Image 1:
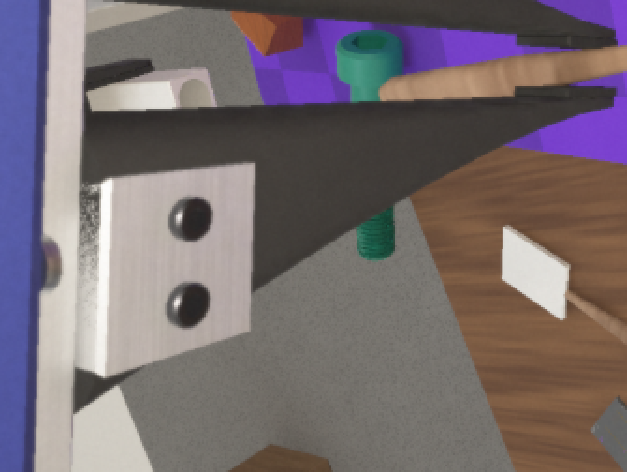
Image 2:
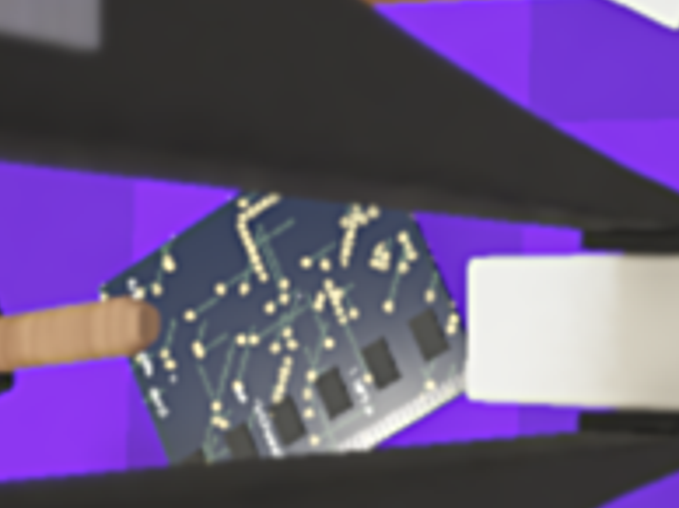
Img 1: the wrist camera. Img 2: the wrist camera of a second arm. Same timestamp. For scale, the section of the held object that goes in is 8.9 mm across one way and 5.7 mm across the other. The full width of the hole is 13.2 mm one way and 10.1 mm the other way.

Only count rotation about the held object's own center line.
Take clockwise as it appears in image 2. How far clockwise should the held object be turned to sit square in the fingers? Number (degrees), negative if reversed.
-20

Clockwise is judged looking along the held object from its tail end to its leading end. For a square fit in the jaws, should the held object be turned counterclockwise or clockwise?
Clockwise

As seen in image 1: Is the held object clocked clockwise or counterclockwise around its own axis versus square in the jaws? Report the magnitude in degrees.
Counterclockwise, 20°

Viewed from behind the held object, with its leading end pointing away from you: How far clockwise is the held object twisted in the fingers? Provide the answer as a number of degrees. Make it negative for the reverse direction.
-20

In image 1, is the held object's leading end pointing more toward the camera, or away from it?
Away

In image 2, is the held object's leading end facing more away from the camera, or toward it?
Toward
